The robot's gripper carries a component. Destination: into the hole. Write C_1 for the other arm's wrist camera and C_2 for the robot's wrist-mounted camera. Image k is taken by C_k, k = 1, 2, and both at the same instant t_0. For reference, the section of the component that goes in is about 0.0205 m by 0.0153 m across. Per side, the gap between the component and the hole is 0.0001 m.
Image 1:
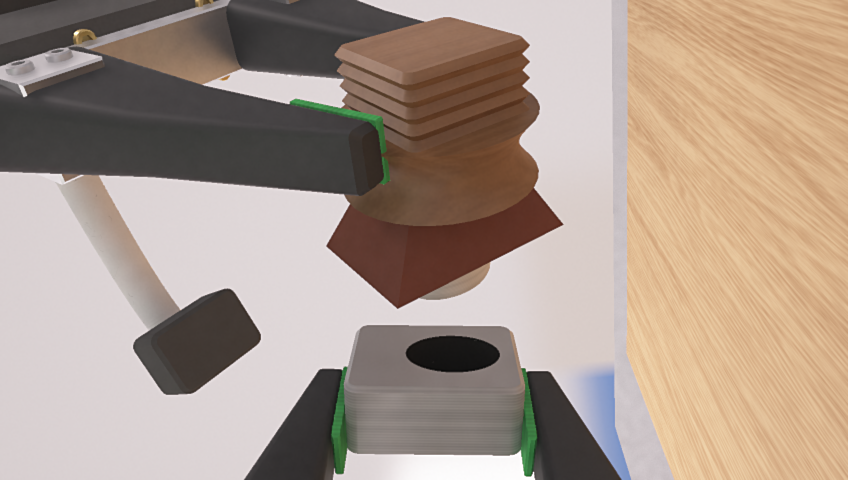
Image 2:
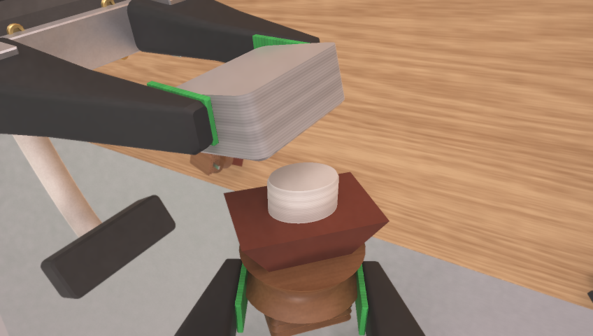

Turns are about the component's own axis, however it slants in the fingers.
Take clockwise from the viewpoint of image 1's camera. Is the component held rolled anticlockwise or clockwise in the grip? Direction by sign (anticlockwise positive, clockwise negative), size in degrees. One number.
-19

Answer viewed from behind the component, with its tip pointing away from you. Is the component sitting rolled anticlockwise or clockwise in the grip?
Clockwise

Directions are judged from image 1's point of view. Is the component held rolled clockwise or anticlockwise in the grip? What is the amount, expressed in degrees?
19° clockwise

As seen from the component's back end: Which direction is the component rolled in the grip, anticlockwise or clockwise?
Clockwise
